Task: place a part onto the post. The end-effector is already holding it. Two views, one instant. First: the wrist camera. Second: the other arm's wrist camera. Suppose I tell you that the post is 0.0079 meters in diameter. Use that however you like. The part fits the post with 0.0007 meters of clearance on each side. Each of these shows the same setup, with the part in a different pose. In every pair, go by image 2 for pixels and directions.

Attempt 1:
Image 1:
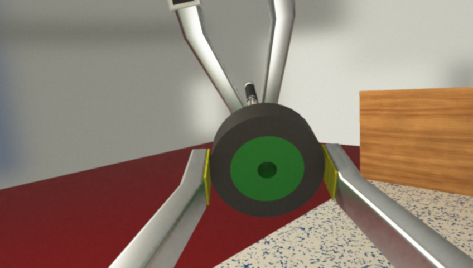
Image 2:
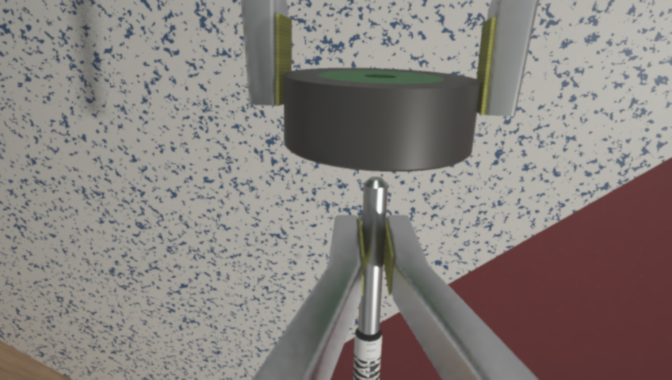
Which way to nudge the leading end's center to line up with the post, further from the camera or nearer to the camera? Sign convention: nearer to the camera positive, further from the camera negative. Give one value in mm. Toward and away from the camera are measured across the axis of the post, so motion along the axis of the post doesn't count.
-5

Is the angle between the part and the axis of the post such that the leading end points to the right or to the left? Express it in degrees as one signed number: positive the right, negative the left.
-1

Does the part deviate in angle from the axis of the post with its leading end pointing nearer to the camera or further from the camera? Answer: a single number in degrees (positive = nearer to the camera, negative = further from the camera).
2
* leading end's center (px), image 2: (376, 145)
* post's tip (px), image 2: (376, 178)
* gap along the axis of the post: 13 mm

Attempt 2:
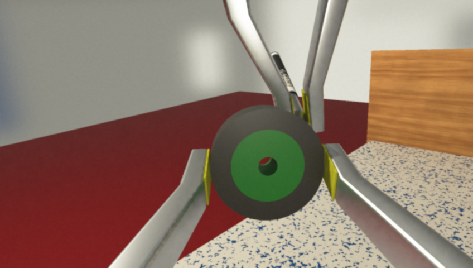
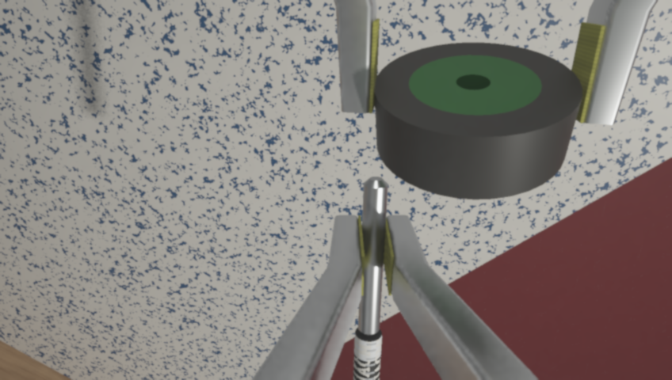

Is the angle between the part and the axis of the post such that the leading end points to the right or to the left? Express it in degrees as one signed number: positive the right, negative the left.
2

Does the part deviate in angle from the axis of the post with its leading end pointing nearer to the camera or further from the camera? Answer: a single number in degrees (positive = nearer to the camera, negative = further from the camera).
-19
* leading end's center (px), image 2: (466, 142)
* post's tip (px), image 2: (376, 178)
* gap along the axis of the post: 13 mm

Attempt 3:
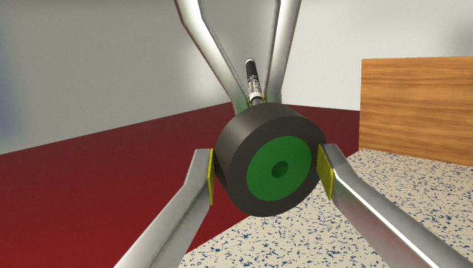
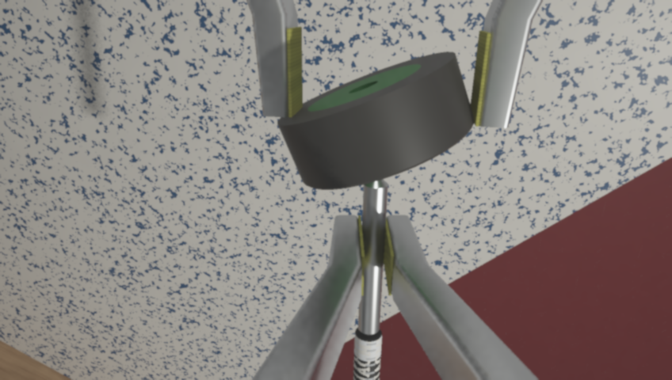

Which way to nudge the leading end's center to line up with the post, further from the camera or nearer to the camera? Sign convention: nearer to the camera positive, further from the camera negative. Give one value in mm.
-1

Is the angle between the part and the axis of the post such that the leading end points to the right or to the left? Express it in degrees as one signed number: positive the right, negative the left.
22
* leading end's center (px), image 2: (385, 148)
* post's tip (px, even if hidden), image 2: (376, 178)
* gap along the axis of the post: 10 mm

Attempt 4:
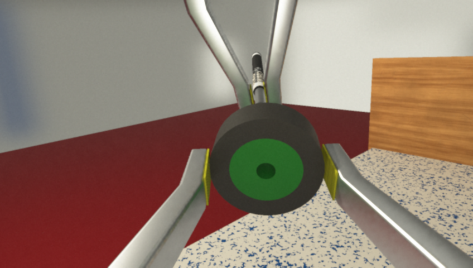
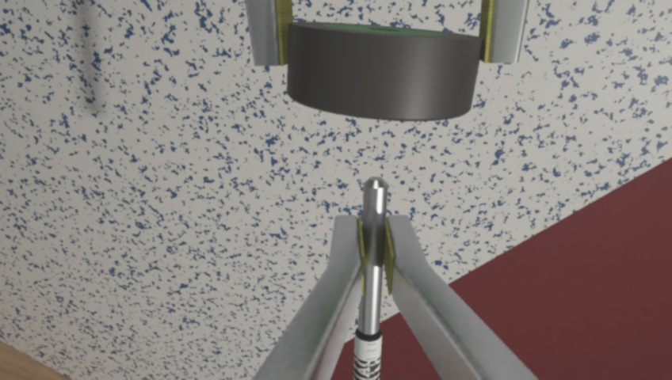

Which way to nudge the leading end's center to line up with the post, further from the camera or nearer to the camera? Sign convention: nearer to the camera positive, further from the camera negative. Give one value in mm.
2

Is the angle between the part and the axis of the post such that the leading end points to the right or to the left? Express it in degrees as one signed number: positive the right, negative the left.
-3

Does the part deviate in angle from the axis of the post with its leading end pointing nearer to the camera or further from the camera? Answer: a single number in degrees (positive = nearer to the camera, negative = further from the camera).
0
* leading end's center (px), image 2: (377, 99)
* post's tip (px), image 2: (376, 178)
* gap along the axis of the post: 25 mm

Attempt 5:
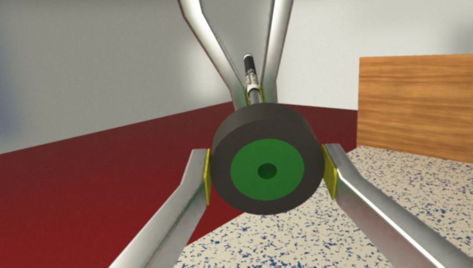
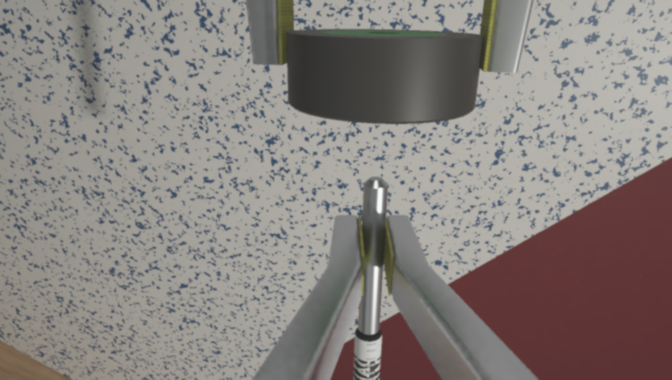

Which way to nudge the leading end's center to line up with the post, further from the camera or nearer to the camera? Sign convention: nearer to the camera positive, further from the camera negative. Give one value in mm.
0

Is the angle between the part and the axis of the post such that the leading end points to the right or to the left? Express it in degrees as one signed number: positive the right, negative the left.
0

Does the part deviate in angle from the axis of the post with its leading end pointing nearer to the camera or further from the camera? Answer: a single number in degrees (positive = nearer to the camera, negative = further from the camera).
0
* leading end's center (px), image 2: (379, 103)
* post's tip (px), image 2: (376, 178)
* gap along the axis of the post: 24 mm

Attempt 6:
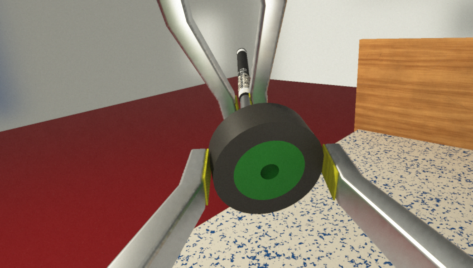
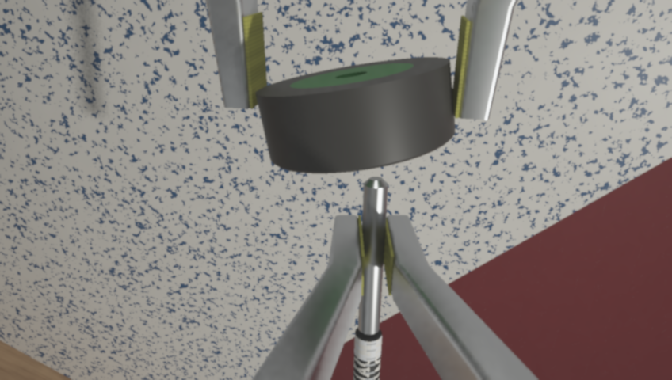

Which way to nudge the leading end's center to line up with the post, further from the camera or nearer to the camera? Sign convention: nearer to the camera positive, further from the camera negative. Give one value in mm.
-5

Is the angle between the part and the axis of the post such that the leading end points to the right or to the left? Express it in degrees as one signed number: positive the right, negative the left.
10

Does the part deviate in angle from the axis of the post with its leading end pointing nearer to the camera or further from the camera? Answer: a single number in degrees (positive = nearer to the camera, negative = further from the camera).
0
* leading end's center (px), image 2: (361, 142)
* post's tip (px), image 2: (376, 178)
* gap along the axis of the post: 13 mm
